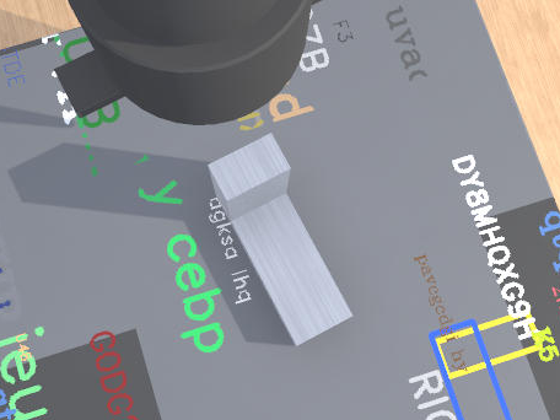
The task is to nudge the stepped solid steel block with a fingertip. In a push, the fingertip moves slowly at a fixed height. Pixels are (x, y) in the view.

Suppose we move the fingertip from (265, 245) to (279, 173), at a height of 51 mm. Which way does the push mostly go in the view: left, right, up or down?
up

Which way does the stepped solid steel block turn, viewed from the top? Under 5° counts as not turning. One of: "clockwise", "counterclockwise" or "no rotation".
no rotation
